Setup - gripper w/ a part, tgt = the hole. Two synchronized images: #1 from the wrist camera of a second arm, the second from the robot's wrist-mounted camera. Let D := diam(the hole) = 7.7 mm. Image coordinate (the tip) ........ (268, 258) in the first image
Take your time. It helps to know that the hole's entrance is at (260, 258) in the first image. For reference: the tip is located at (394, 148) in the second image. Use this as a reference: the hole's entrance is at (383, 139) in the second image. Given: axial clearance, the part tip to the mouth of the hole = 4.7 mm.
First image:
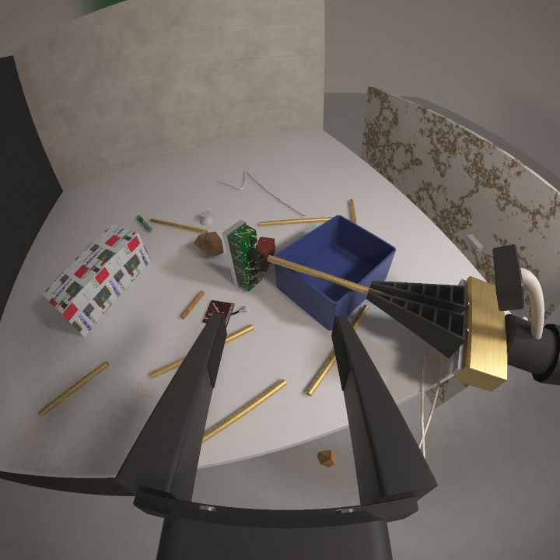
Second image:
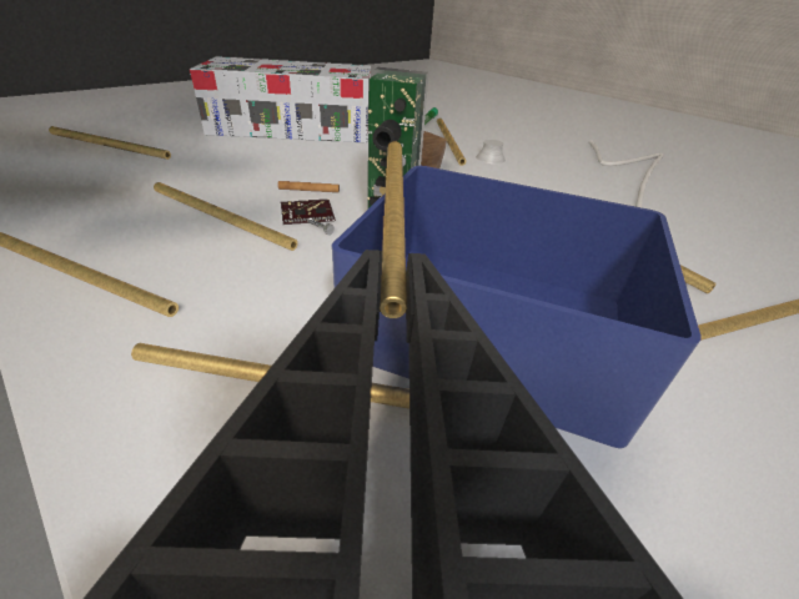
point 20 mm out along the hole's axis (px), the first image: (274, 266)
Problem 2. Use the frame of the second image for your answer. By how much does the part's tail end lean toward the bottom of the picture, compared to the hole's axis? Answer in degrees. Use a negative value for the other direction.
1
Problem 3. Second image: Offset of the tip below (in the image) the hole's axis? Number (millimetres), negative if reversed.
3.0
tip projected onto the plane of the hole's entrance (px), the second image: (396, 146)
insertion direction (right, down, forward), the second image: [0.23, -0.59, 0.78]
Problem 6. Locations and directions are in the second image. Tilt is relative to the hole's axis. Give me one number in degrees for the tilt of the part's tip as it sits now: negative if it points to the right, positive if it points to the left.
+13°
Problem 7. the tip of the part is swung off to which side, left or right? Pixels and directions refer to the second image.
left
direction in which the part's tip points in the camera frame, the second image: [-0.01, -0.62, 0.79]
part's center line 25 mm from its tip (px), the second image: (394, 166)
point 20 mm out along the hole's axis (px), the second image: (373, 151)
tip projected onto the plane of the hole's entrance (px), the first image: (265, 256)
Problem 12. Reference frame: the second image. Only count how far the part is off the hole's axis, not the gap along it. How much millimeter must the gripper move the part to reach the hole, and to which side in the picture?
7.3 mm to the left
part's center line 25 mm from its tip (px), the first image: (288, 264)
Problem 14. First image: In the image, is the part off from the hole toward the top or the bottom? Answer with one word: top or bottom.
top
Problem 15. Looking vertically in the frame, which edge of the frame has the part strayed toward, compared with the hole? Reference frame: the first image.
The top edge
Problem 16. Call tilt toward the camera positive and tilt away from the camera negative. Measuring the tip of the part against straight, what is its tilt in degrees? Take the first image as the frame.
+8°
